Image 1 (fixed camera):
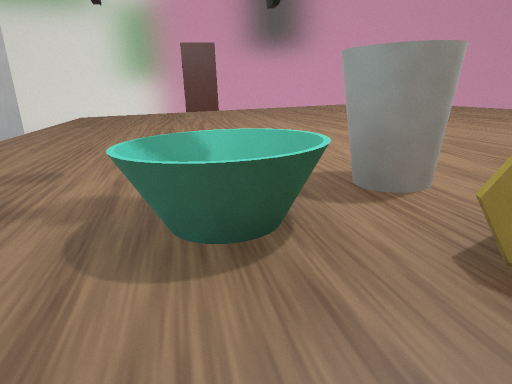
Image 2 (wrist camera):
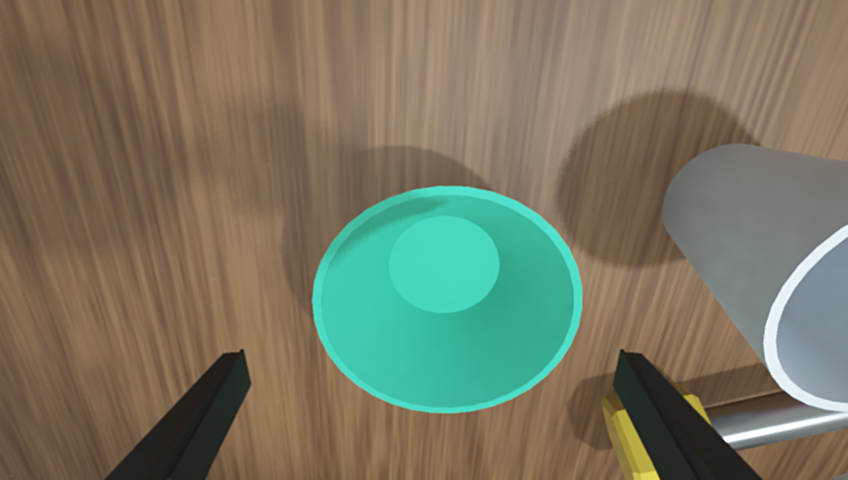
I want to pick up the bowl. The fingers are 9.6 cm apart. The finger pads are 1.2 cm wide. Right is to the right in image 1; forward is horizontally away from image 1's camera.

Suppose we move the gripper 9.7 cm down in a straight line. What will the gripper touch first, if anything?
The bowl
